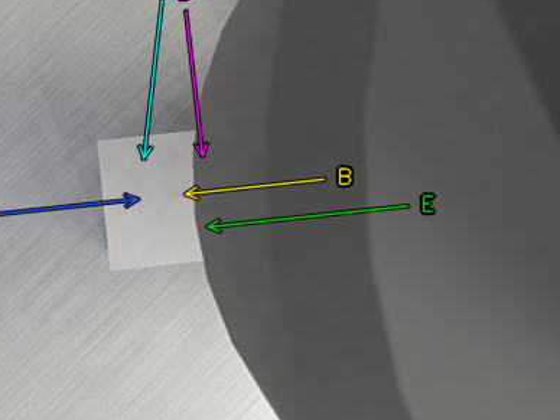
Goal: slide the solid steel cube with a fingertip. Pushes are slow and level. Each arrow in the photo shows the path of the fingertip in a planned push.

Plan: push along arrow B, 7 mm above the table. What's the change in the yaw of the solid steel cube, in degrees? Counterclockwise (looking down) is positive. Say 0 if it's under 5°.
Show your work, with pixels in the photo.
The push goes from (324, 179) to (185, 194).
In the photo, it goes mostly left.
The center of mass is at (164, 197).
The push's line passes through the center of mass.
Pushing left, through the center of mass, slides it with almost no turn.
Answer: 0
